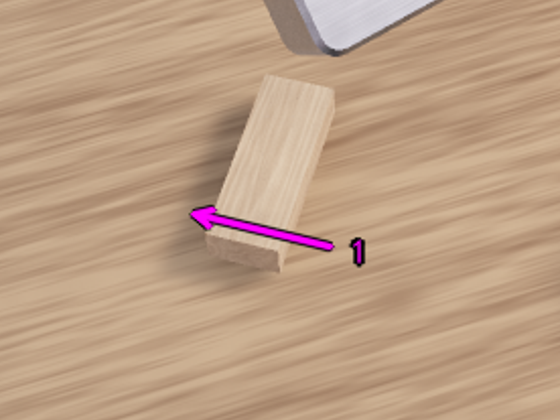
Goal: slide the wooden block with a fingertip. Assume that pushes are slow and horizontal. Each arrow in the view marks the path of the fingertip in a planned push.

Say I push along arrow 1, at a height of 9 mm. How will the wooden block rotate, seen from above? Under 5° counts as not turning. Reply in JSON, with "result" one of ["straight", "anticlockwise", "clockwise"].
{"result": "clockwise"}
